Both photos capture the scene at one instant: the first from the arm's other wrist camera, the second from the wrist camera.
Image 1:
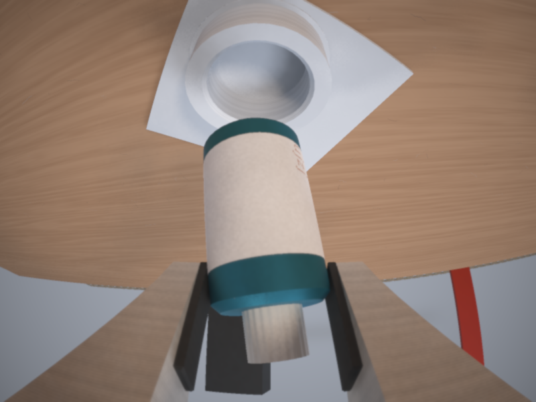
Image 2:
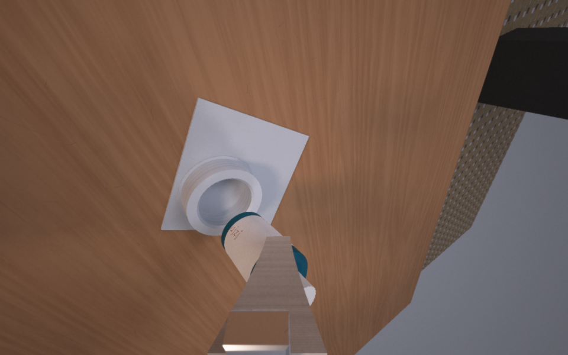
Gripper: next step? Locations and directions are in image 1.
Tilt the grasped part's rear end 8° left and 3° towards the camera, pivoting on its leading end. Then push it straight in.
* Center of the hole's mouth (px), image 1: (258, 89)
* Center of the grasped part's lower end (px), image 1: (250, 145)
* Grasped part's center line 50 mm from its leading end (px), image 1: (273, 321)
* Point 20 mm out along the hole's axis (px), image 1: (256, 127)
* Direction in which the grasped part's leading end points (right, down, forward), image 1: [-0.13, -0.89, 0.44]
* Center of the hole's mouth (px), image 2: (227, 204)
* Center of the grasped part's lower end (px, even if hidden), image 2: (242, 231)
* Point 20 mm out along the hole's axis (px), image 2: (238, 221)
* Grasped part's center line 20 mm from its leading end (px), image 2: (258, 249)
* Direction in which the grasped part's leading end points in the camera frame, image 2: [-0.56, -0.31, 0.76]
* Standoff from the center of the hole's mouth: 28.3 mm
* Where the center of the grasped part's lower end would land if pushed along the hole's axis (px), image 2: (226, 206)
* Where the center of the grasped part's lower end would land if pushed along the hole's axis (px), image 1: (254, 87)
